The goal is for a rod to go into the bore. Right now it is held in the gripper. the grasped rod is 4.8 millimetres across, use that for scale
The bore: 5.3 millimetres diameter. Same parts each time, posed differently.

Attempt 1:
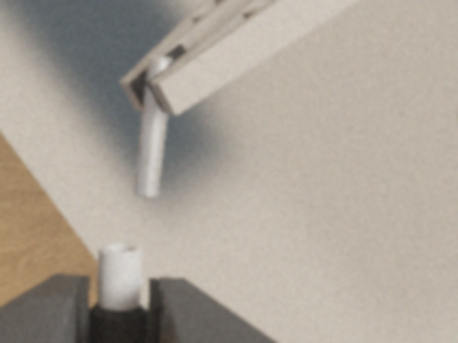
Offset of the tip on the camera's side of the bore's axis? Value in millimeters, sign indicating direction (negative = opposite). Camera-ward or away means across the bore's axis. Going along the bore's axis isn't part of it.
2
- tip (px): (145, 196)
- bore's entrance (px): (120, 247)
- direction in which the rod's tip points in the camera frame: [-0.10, 0.96, 0.24]
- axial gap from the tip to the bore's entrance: 11 mm

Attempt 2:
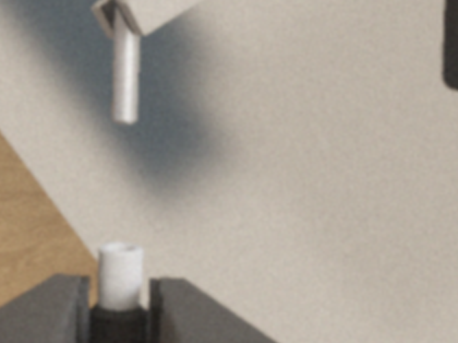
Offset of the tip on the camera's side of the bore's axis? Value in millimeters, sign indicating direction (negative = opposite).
0
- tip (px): (124, 123)
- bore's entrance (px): (120, 247)
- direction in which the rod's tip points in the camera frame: [-0.03, 0.98, 0.20]
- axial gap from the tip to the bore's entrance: 26 mm

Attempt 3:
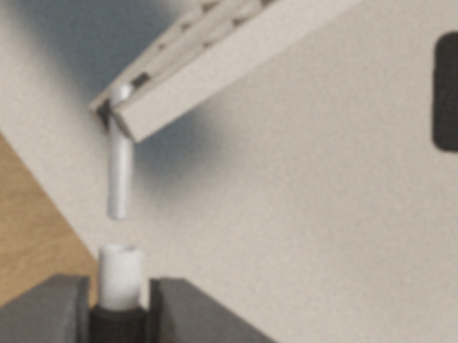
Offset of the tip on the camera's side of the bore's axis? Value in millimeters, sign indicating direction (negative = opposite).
-1
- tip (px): (118, 219)
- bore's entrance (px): (120, 247)
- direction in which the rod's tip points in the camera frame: [-0.03, 0.98, 0.20]
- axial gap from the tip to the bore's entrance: 6 mm

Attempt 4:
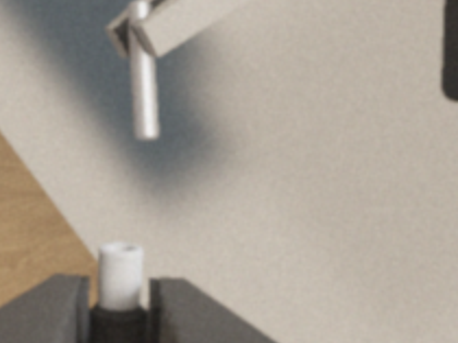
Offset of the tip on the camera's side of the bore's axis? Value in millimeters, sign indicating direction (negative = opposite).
-3
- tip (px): (146, 139)
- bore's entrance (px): (120, 247)
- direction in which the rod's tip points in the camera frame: [0.06, 1.00, 0.06]
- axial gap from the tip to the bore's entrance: 23 mm

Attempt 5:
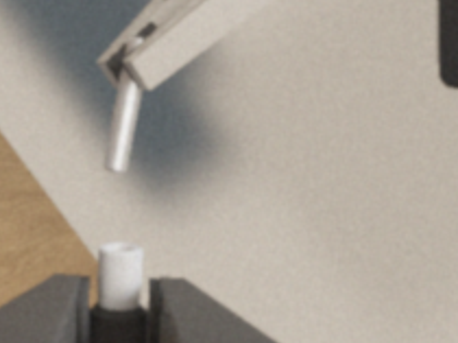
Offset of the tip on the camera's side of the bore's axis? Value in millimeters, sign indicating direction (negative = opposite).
-3
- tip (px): (113, 171)
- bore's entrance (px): (120, 247)
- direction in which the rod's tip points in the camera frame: [-0.19, 0.98, 0.06]
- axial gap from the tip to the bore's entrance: 16 mm

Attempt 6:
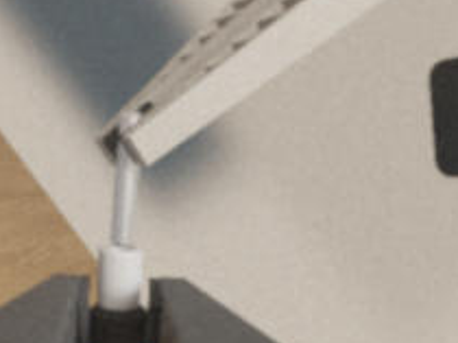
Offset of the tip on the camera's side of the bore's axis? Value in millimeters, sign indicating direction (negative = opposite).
-2
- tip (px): (121, 244)
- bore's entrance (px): (120, 247)
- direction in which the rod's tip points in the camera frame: [-0.08, 0.98, 0.20]
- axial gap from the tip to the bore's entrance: 0 mm

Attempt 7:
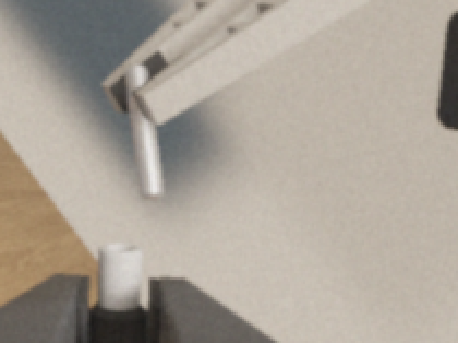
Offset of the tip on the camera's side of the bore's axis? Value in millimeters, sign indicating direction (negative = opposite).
2
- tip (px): (152, 198)
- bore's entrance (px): (120, 247)
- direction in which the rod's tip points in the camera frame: [0.12, 0.98, -0.14]
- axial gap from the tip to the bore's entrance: 11 mm

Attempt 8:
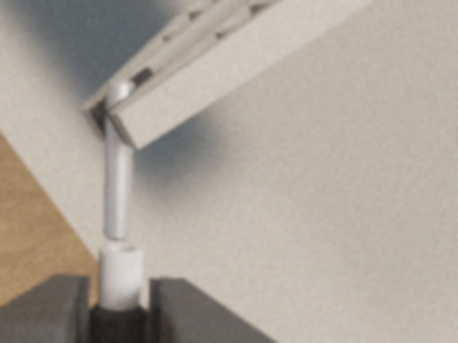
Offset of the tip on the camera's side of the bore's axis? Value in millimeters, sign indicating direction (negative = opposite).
19
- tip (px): (116, 238)
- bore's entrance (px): (120, 247)
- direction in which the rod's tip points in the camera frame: [-0.03, 0.98, 0.20]
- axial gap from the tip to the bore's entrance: 7 mm
